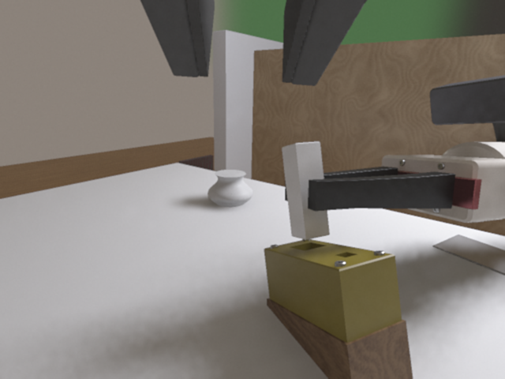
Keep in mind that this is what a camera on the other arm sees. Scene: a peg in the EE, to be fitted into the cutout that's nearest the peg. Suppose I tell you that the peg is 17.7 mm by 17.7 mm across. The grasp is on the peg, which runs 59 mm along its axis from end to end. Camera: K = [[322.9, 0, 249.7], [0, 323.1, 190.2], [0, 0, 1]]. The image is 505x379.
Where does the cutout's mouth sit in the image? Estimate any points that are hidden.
[307, 246]
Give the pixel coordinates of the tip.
[310, 235]
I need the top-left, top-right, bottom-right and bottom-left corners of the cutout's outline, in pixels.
[288, 247], [310, 242], [327, 245], [304, 250]
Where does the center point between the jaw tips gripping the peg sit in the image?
[299, 191]
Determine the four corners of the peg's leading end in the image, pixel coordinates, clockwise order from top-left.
[292, 236], [313, 232], [328, 235], [306, 239]
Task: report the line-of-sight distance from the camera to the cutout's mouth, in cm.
22.3 cm
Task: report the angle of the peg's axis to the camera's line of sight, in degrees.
79 deg
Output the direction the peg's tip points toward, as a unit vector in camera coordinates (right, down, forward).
[0.11, 0.99, 0.03]
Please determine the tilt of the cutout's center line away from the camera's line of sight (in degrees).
78 deg
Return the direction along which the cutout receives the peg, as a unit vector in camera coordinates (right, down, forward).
[0.12, 0.99, 0.02]
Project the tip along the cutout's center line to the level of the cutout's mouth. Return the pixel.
[311, 248]
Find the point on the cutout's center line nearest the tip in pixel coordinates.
[306, 234]
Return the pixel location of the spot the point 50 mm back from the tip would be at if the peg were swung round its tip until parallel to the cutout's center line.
[301, 158]
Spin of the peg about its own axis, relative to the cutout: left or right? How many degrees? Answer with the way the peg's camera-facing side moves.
Left, 3 deg
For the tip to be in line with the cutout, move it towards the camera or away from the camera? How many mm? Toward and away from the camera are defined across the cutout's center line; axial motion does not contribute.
Unclear from this view: somewhere between 4.0 mm away and 17.0 mm away. A closer look or another angle would help.
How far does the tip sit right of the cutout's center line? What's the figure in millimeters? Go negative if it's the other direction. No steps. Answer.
2.5
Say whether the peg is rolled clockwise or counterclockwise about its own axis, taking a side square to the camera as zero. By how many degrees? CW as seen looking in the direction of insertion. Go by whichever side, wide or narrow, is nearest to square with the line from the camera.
Counterclockwise, 32 deg
